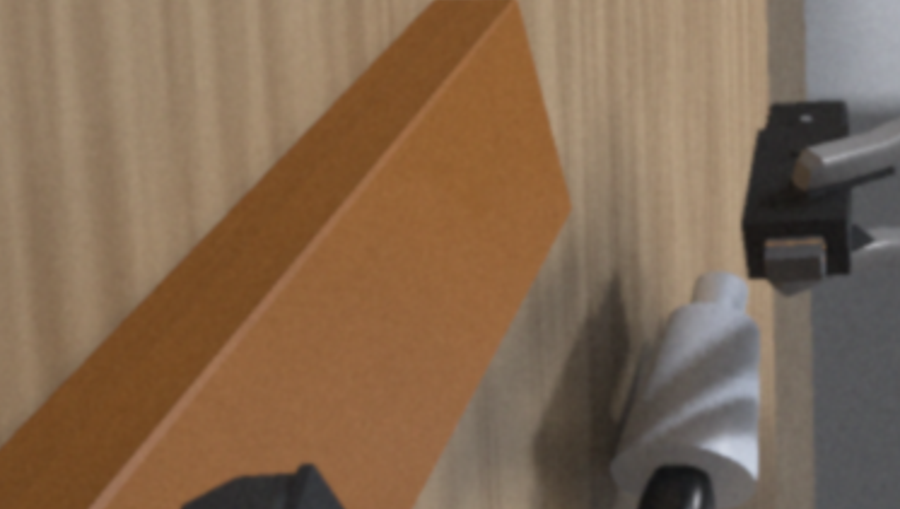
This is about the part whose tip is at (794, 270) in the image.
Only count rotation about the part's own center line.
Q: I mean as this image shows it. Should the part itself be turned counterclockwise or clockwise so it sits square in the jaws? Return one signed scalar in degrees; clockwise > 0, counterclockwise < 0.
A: 17

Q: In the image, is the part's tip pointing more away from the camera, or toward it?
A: toward

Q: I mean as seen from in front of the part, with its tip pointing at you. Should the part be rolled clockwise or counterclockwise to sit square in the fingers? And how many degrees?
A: clockwise, 17 degrees

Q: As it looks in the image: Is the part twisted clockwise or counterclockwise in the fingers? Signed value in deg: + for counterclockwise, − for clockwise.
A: 17

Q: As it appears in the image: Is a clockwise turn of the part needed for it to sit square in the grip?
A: yes
